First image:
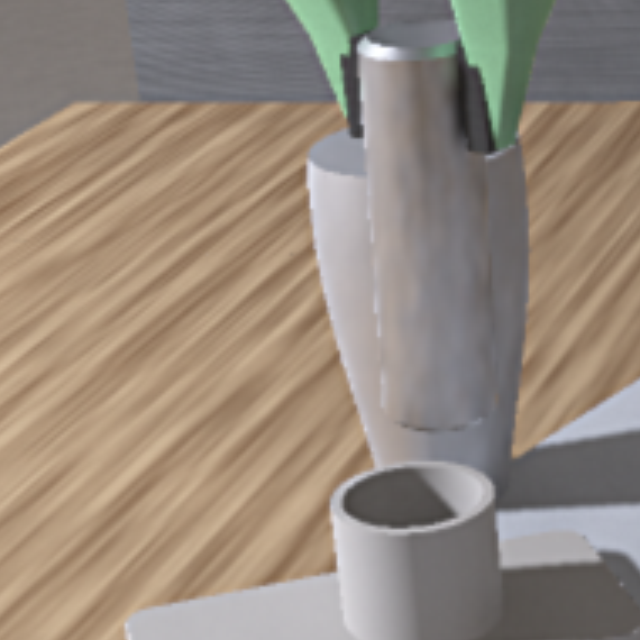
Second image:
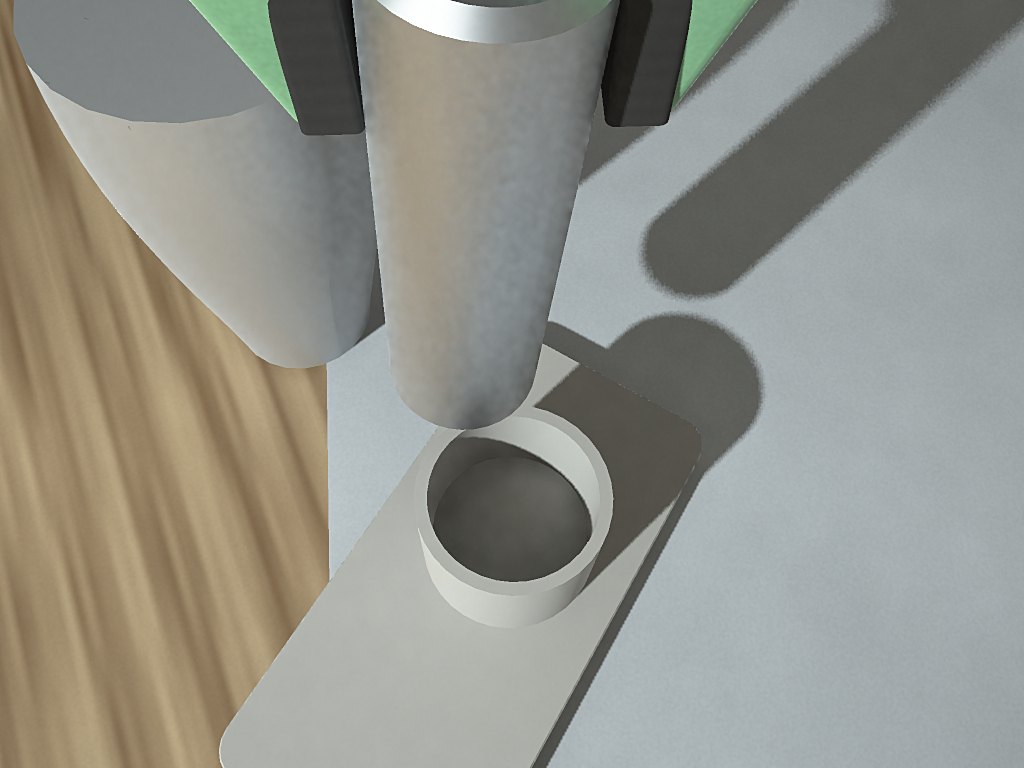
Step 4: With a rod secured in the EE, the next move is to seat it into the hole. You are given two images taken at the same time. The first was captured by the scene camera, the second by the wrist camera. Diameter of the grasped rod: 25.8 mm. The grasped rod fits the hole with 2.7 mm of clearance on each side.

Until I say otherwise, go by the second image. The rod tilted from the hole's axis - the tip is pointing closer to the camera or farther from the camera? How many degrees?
0°
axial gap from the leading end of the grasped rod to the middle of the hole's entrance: 11 mm
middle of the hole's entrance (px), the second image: (513, 495)
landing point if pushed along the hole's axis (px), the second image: (464, 393)
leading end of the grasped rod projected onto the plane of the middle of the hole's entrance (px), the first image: (444, 453)
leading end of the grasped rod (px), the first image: (440, 411)
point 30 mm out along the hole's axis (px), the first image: (398, 370)
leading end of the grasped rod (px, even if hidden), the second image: (463, 367)
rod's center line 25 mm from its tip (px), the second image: (467, 293)
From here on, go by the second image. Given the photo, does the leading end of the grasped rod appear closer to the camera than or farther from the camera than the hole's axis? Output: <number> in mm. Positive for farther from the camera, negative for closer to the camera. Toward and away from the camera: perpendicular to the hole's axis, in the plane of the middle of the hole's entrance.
20
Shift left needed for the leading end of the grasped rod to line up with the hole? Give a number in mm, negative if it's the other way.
-9
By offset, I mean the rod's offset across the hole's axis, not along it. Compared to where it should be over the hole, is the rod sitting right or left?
left
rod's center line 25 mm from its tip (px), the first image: (434, 309)
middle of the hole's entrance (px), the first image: (411, 496)
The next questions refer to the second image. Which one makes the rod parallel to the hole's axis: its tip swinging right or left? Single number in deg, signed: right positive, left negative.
3
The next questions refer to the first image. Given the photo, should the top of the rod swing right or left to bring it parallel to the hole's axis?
left
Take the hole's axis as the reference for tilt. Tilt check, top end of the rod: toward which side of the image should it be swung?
Left
